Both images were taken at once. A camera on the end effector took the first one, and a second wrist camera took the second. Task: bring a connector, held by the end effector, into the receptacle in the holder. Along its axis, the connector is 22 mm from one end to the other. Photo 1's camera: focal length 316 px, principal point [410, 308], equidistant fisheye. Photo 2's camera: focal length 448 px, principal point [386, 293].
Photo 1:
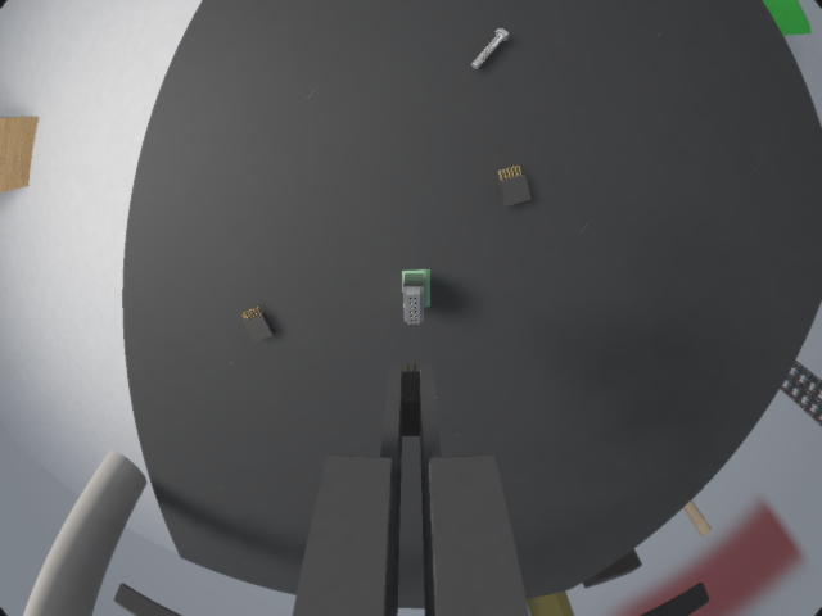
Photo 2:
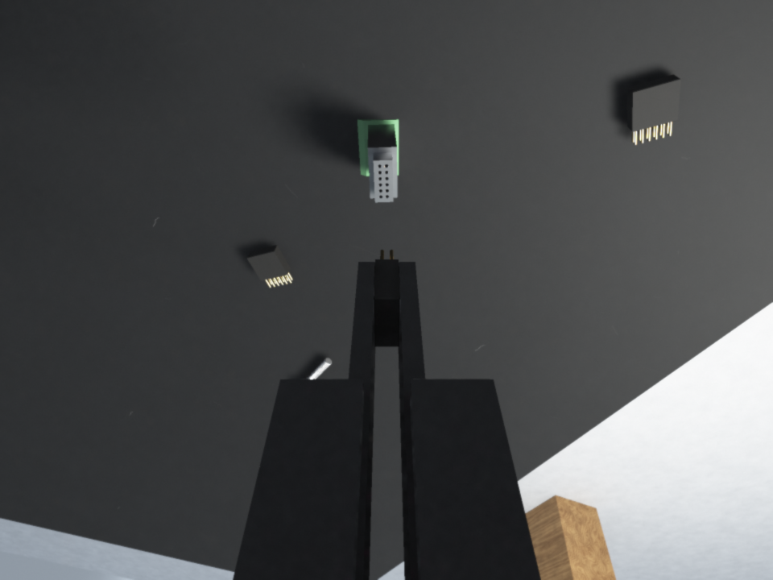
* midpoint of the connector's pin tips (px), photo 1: [411, 378]
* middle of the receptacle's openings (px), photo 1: [413, 309]
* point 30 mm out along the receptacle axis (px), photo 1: [411, 337]
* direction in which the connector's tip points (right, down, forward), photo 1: [0.00, -0.42, 0.91]
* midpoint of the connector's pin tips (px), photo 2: [386, 269]
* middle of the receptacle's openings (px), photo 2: [383, 181]
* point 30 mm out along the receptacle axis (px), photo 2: [385, 223]
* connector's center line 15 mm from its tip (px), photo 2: [386, 304]
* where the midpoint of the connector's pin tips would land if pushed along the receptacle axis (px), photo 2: [382, 176]
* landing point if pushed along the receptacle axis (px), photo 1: [414, 313]
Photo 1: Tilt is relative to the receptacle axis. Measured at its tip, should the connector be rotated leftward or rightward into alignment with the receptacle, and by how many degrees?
Rightward, 2°
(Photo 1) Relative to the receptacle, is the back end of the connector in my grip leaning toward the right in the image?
Yes
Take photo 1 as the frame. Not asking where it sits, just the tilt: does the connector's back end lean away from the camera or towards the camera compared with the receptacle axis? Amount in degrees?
1° away
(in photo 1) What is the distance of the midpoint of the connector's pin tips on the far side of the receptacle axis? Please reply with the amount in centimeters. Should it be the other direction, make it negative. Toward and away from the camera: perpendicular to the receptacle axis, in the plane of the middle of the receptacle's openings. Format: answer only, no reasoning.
0.2
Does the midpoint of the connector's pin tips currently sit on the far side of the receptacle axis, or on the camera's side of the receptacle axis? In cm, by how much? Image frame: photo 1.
0.2 cm to the far side
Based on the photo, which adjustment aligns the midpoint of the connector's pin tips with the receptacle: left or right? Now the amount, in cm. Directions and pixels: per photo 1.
0.1 cm left
